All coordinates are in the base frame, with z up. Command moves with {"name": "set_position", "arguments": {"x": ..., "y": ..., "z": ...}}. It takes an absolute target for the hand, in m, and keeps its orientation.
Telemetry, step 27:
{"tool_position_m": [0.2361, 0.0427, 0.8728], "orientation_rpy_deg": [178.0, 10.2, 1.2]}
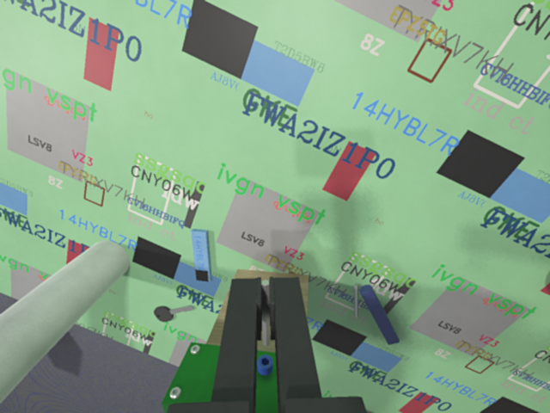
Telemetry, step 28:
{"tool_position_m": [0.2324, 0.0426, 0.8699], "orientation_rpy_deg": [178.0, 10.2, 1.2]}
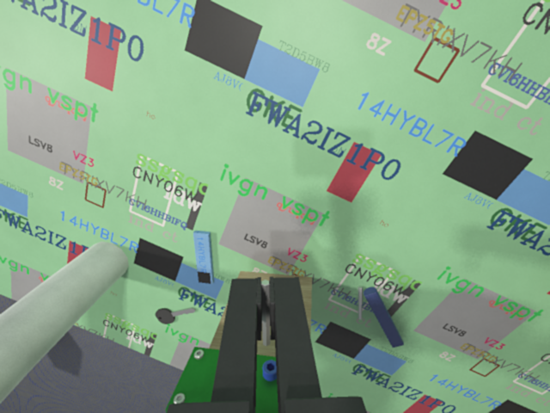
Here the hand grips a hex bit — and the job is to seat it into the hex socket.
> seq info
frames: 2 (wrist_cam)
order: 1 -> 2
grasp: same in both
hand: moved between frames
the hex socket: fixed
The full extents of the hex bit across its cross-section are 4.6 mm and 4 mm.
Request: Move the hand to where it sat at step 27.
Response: {"name": "set_position", "arguments": {"x": 0.2361, "y": 0.0427, "z": 0.8728}}
